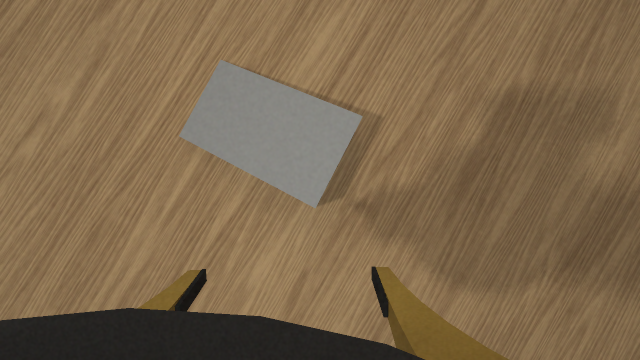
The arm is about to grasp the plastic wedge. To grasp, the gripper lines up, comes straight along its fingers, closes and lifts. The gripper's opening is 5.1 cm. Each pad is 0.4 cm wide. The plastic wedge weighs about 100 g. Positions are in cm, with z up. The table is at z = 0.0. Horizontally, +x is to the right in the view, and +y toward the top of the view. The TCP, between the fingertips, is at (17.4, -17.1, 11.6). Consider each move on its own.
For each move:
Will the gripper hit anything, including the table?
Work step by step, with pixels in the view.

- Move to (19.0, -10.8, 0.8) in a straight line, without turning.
Path of the gripper's tip: (288, 273) to (331, 137)
Height above the table: 11.6 cm to 0.8 cm
After 10.5 cm, a finger hits the plastic wedge at (283, 153).
Answer: Yes.

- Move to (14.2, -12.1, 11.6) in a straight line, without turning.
Path of the gripper's tip: (288, 273) to (190, 112)
Height above the table: 11.6 cm to 11.6 cm
Nothing is in the way.
Answer: No.

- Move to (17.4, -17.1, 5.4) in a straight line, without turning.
Path of the gripper's tip: (288, 273) to (300, 246)
Height above the table: 11.6 cm to 5.4 cm
Nothing is in the way.
Answer: No.

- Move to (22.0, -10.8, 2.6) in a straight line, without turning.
Path of the gripper's tip: (288, 273) to (382, 131)
Height above the table: 11.6 cm to 2.6 cm
After 10.9 cm, a finger hits the plastic wedge at (331, 141).
Answer: Yes.

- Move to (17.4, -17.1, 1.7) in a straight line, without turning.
Path of the gripper's tip: (288, 273) to (304, 238)
Height above the table: 11.6 cm to 1.7 cm
Nothing is in the way.
Answer: No.
